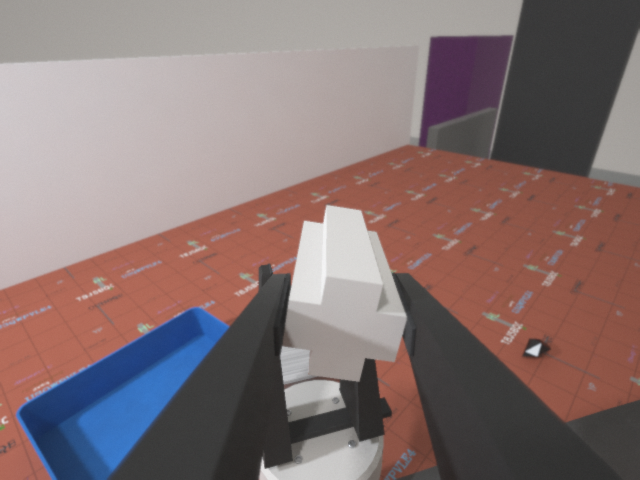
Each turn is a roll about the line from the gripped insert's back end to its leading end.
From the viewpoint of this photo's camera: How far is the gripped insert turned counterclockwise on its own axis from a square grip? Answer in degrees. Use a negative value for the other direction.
-10
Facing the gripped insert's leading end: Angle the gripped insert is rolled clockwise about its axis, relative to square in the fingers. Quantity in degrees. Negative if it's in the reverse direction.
-10
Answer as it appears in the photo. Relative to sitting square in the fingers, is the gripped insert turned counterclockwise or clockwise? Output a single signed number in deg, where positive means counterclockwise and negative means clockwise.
-10
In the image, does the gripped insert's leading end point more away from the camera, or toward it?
Away
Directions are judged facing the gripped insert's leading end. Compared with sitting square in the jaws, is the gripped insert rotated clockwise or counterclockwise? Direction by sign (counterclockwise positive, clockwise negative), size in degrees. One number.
10
